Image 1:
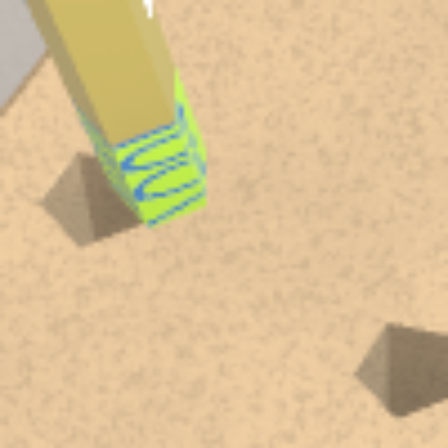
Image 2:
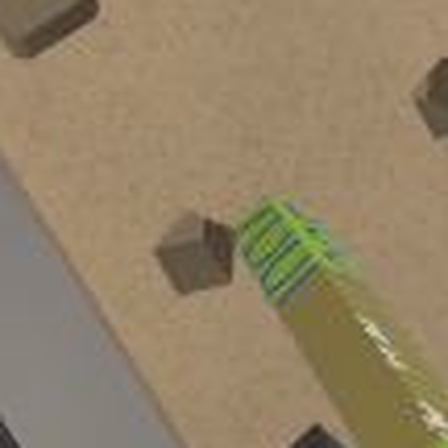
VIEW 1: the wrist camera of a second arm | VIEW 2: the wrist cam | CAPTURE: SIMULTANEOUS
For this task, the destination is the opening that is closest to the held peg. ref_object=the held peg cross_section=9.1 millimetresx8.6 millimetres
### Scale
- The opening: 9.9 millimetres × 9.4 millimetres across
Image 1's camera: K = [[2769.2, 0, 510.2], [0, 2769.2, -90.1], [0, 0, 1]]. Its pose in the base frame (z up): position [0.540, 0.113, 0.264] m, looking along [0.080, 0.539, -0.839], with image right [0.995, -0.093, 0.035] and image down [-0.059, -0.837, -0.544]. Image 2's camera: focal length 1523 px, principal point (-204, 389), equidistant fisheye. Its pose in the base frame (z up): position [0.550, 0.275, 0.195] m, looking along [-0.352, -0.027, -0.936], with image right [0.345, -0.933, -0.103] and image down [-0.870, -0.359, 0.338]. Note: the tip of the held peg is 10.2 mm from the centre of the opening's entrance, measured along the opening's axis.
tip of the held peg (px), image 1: (163, 180)
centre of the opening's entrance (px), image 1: (95, 196)
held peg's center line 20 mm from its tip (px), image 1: (127, 94)
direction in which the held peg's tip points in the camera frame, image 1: [0.04, 0.44, 0.89]
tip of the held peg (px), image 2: (272, 235)
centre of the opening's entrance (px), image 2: (197, 255)
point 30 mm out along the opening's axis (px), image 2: (243, 337)
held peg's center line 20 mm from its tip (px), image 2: (325, 311)
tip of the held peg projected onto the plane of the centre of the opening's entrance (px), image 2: (254, 213)
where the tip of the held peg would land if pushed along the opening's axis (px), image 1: (171, 230)
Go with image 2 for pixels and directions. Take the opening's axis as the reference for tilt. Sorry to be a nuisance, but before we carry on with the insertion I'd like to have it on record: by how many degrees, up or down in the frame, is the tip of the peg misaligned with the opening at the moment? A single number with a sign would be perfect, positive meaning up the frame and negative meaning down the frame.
+7°
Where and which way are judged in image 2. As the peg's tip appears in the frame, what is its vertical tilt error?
Tip tilted up
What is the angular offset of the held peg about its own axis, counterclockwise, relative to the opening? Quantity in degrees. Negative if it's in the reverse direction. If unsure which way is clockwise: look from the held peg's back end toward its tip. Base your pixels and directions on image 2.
-2
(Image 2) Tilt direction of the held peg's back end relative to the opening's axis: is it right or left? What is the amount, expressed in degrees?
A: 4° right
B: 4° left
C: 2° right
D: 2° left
A
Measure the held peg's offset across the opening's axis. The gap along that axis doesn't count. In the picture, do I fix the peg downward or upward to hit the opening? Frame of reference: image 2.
Fix it downward in the picture.
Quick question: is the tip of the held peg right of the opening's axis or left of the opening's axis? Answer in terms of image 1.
right
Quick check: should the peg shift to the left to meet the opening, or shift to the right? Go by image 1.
It should shift to the left.
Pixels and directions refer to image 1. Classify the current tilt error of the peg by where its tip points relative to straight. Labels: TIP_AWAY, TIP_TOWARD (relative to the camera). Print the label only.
TIP_AWAY
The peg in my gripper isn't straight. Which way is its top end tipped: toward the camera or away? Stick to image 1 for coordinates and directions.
Toward the camera.
